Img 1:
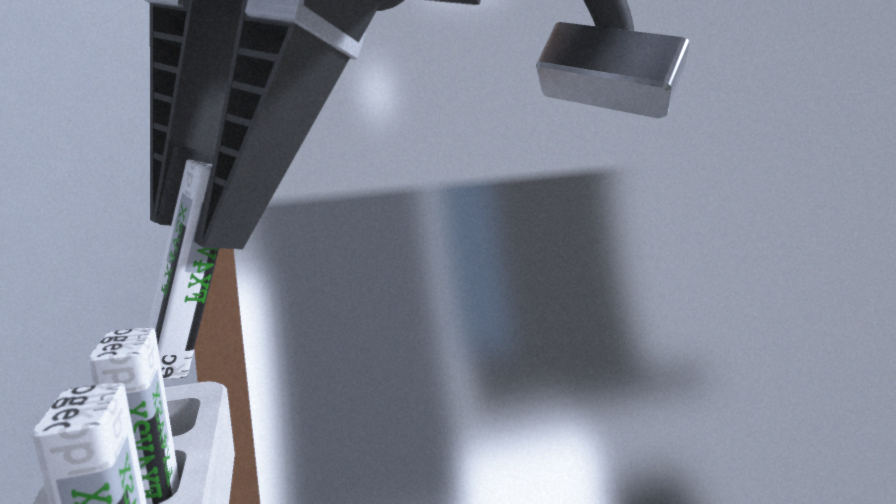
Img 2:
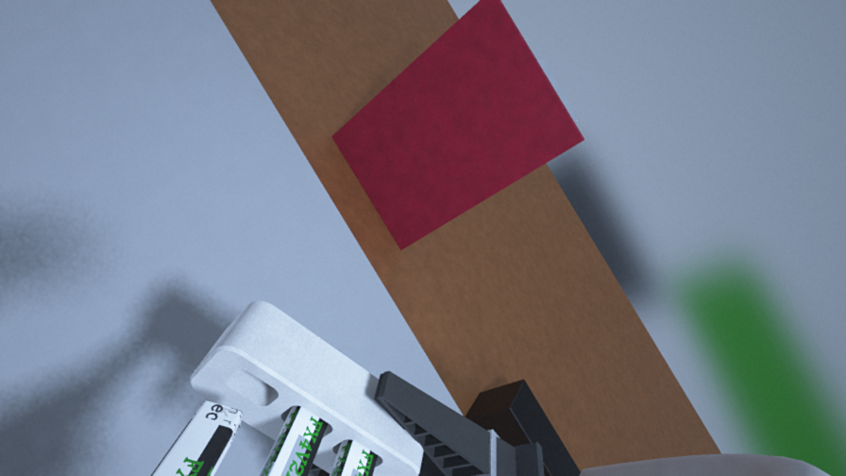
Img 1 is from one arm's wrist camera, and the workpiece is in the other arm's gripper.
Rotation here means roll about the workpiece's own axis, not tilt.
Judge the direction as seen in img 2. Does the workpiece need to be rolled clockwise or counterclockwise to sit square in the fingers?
counterclockwise
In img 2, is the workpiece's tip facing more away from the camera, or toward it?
away
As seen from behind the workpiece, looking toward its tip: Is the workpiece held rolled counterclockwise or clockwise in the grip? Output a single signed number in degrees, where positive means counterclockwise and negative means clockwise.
-18
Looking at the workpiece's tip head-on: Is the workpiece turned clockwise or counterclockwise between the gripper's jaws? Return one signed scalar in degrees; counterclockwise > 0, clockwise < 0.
18
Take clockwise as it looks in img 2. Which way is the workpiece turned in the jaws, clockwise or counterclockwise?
clockwise
